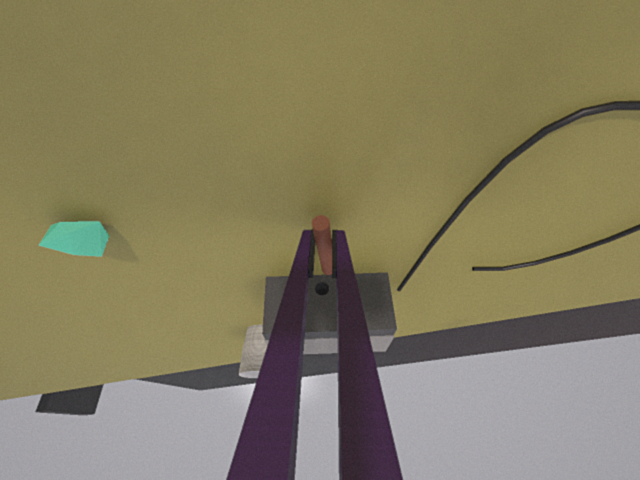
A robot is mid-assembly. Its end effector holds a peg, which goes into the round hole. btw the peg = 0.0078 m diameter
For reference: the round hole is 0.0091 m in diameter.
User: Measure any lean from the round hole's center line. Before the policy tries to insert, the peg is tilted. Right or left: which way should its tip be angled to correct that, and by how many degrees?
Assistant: Left, 4 degrees

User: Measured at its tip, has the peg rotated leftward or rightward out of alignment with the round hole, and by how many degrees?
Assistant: Rightward, 4°

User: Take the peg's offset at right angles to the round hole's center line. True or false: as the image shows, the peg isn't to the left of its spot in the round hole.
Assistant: True

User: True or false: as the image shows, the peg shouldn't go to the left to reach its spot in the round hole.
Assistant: False

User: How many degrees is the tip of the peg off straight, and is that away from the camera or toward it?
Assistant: 4°, away from the camera
